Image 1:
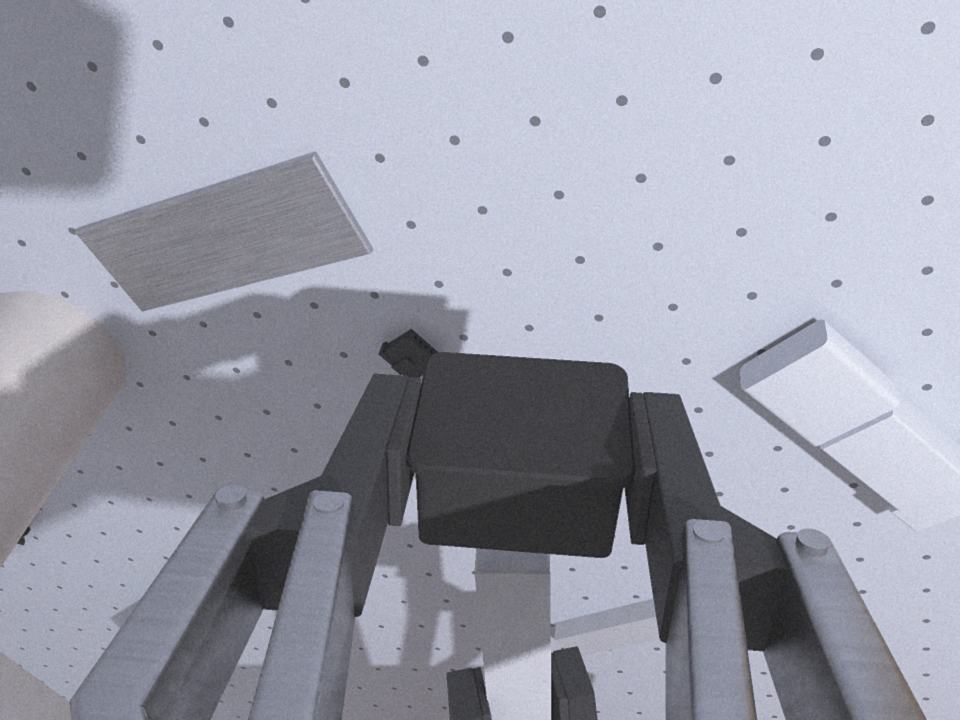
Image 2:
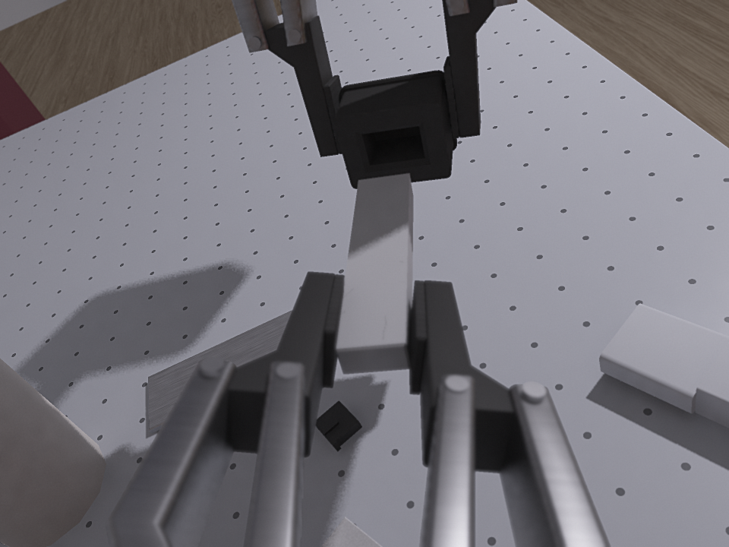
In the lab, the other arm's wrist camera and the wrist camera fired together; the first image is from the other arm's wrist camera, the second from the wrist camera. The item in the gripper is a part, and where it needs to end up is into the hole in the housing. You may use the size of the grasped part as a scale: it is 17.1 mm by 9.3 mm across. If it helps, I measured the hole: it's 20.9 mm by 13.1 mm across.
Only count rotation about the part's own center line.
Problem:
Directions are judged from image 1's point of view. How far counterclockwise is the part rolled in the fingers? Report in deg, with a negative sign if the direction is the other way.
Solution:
-14
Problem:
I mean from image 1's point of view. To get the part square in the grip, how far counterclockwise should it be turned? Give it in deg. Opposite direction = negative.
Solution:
14
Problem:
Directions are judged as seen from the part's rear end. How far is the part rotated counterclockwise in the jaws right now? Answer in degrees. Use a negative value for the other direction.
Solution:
14
